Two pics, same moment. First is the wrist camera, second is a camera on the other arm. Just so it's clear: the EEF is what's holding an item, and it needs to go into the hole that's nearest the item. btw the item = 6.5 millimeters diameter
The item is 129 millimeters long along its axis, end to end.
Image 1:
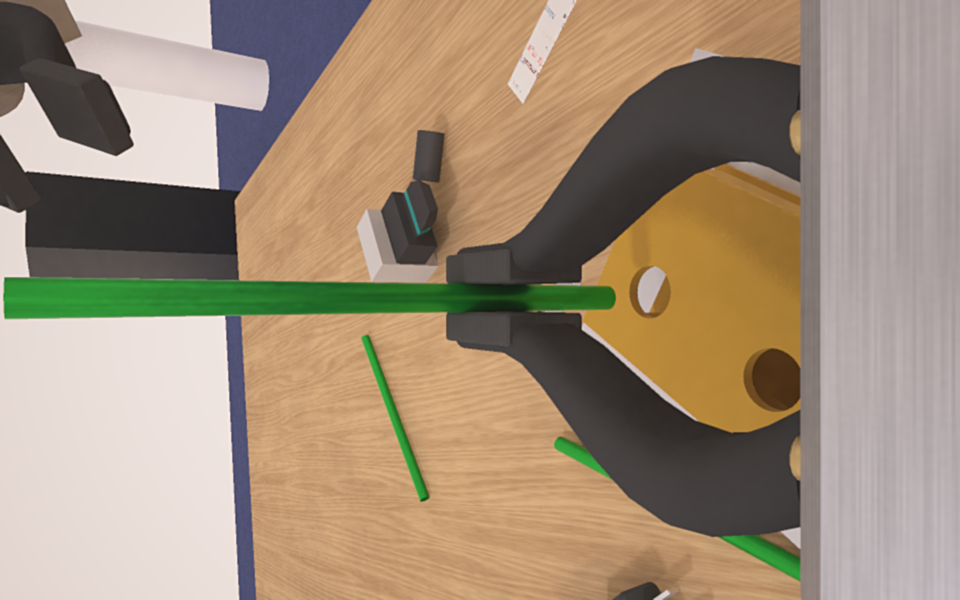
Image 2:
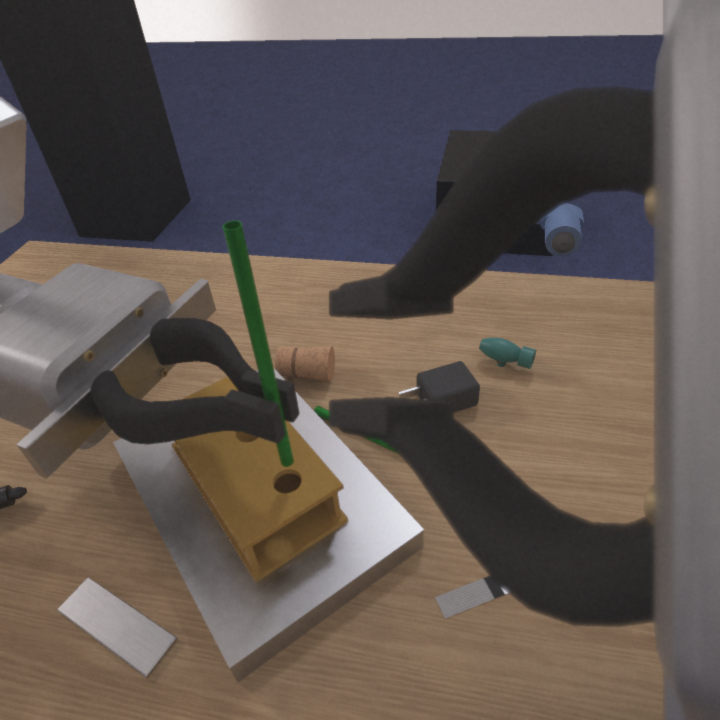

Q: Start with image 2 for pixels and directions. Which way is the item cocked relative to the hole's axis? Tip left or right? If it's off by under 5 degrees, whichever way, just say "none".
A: none
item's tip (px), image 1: (607, 297)
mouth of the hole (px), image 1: (649, 292)
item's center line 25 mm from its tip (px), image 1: (534, 297)
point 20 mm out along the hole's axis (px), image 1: (597, 291)
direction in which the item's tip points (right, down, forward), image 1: [0.83, 0.00, 0.56]
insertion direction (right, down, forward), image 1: [0.83, 0.00, 0.56]
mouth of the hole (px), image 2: (287, 481)
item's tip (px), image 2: (287, 461)
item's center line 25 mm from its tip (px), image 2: (279, 427)
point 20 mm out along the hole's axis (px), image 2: (281, 456)
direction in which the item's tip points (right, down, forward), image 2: [0.06, 0.74, 0.67]
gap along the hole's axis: 14.8 mm
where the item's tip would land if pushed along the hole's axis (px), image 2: (291, 479)
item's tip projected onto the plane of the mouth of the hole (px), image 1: (644, 297)

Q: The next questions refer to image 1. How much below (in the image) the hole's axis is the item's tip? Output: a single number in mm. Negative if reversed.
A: 1.6
